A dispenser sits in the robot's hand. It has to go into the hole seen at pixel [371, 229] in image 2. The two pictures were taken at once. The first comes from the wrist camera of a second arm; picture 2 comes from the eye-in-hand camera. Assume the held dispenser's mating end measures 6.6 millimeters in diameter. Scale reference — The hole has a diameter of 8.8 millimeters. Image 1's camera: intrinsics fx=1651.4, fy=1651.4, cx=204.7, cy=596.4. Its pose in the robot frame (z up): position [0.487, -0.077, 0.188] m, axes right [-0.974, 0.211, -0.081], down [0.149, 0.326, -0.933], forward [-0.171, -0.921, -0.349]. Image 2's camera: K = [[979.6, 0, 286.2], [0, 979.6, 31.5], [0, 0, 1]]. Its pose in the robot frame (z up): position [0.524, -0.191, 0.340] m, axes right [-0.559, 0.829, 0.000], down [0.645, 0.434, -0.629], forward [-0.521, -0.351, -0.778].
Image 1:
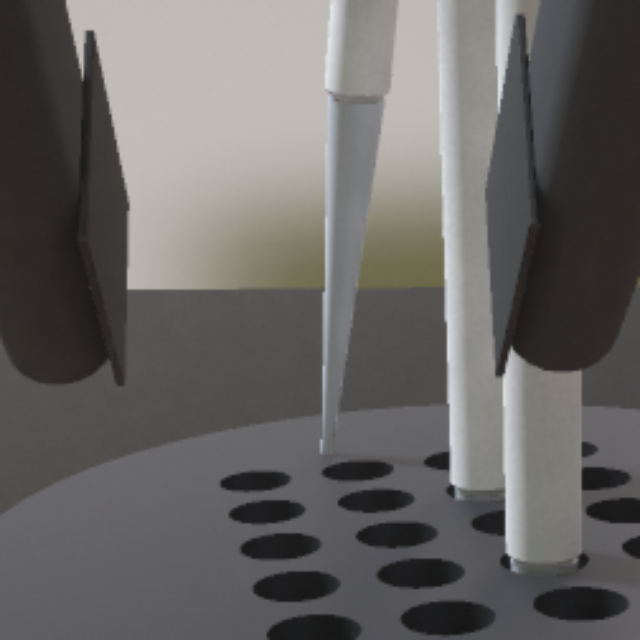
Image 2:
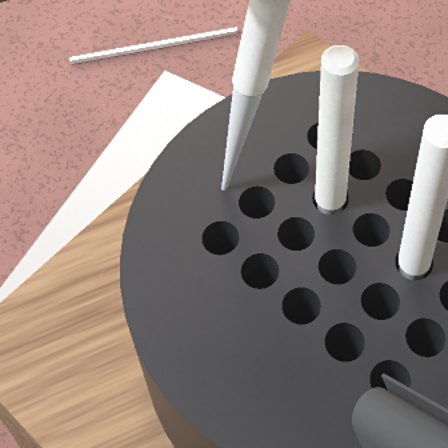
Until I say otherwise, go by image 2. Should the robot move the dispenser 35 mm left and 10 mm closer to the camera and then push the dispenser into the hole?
Not yet. That move goes the wrong way. Swing the dispenser's upper end 9.8° left, pivoting on its tip. Shift the dispenser 35 mm right and 10 mm closer to the camera. Then push it straight in.
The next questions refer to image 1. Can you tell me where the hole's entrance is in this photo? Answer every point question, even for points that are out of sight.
(512, 522)
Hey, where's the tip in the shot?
(326, 452)
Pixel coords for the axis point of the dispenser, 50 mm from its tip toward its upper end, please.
(361, 38)
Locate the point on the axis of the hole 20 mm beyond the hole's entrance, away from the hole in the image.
(509, 338)
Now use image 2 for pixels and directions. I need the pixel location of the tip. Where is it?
(224, 188)
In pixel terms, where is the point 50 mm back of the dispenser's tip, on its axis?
(254, 65)
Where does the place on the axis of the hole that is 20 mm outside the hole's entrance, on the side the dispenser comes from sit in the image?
(377, 186)
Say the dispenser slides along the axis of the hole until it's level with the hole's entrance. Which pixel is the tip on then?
(224, 188)
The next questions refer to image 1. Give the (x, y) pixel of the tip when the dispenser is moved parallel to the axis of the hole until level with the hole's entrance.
(327, 454)
